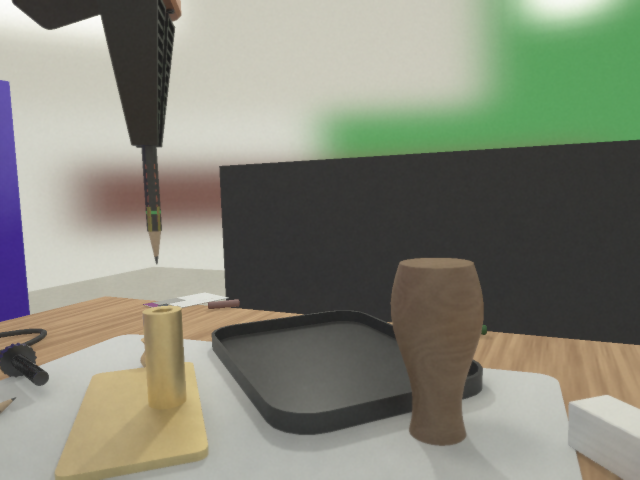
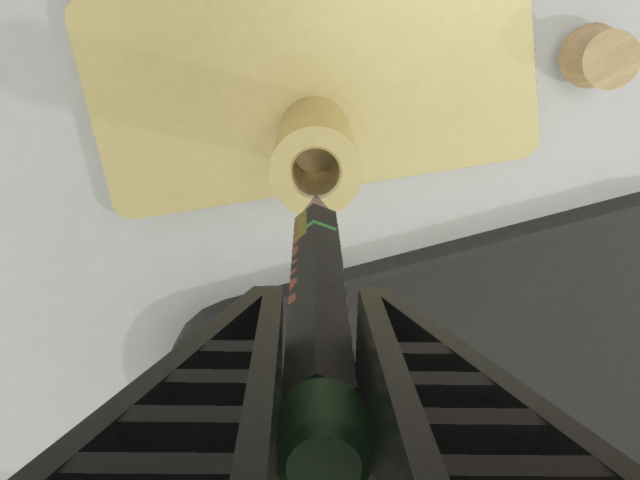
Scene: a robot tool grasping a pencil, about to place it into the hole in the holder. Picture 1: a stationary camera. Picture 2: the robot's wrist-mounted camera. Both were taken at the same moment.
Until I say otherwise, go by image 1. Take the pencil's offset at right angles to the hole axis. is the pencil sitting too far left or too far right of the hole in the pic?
too far left

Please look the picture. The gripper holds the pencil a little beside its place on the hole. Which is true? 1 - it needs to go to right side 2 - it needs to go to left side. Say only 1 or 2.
1
